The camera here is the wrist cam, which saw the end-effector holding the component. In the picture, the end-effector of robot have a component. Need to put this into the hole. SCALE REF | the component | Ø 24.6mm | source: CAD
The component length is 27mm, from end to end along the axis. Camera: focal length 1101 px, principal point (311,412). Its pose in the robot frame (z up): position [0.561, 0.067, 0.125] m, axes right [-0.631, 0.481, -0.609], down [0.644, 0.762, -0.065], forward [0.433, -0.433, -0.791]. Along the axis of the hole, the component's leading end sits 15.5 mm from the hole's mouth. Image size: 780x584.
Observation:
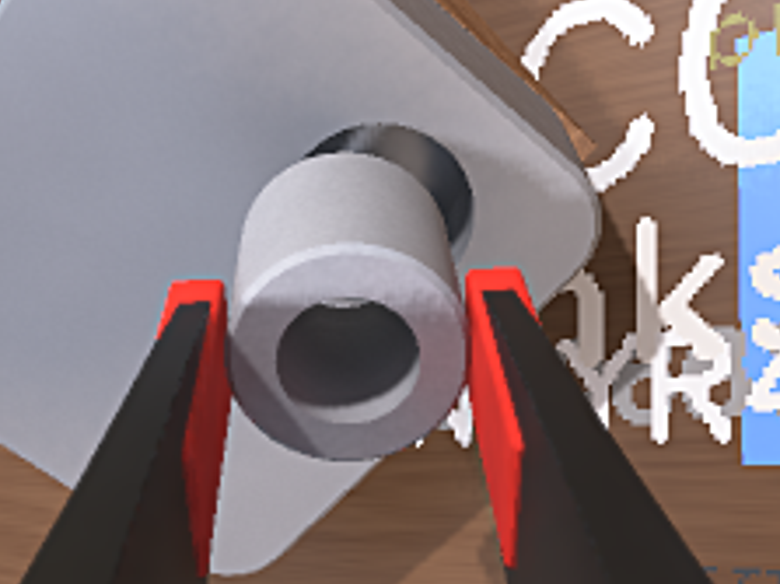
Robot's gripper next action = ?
Swing the component's back end 2° left, pivoting on its leading end. Move the component 4 mm right and 2 mm farther from the camera. Then slide it straight in.
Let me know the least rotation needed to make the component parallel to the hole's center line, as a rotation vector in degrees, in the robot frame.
[2, 1, -1]
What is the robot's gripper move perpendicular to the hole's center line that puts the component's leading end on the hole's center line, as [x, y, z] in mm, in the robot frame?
[-1.4, 2.9, -3.2]
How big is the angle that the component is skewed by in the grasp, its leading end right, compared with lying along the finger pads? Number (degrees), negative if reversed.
0
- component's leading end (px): (344,253)
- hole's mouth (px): (378,218)
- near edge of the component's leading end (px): (345,152)
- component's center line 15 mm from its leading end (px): (346,309)
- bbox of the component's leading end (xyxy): [240, 152, 447, 344]
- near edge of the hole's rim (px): (380,123)
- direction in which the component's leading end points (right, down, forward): [0.01, -0.53, 0.85]
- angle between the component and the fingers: 0°
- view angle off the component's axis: 24°
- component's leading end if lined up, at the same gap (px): (378,266)
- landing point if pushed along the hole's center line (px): (346,205)
